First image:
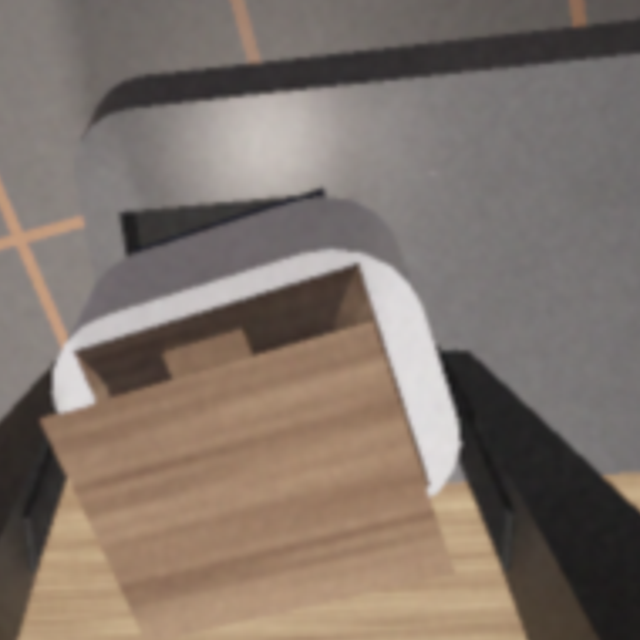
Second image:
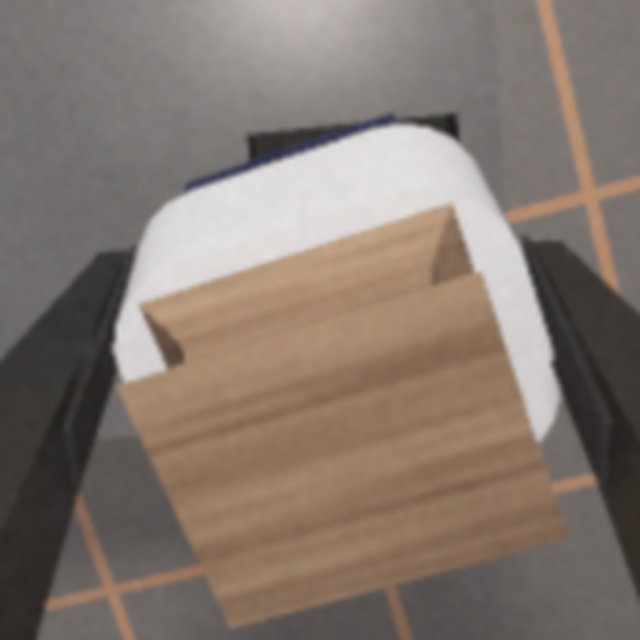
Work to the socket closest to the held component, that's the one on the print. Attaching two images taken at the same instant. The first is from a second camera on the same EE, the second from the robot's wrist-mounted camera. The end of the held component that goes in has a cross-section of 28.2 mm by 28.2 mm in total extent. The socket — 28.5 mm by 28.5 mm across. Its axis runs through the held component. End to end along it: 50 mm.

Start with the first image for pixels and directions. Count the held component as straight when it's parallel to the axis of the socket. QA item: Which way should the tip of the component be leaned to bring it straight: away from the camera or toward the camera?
The tip should be leaned 7° toward the camera.
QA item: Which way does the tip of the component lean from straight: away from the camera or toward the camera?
The tip leans 7° away from the camera.
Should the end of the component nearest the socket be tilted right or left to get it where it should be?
left
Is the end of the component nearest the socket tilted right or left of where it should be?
right
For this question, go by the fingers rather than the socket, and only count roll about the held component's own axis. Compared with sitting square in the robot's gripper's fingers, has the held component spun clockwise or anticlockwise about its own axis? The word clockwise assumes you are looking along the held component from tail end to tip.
Anticlockwise
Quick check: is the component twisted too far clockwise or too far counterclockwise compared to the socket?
counterclockwise
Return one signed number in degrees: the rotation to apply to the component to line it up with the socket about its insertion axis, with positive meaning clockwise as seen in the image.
14
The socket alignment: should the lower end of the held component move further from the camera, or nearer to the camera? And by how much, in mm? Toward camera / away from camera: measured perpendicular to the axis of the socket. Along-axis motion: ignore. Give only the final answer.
Further, 0.6 mm
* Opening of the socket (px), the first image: (224, 289)
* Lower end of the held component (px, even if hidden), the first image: (259, 302)
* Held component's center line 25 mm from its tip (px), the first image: (255, 379)
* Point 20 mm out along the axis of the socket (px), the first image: (220, 359)
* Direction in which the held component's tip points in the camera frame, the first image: [0.11, -0.38, 0.92]
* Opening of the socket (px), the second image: (359, 224)
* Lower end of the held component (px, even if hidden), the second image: (322, 238)
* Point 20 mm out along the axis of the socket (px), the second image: (368, 270)
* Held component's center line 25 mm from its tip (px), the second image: (332, 327)
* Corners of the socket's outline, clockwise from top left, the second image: (246, 133), (457, 112), (470, 312), (268, 328)
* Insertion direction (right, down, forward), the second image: [0.07, -0.25, 0.97]
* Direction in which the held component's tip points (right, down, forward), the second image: [0.04, -0.36, 0.93]
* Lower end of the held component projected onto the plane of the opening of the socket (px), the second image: (322, 227)
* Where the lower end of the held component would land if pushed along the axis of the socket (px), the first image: (259, 286)
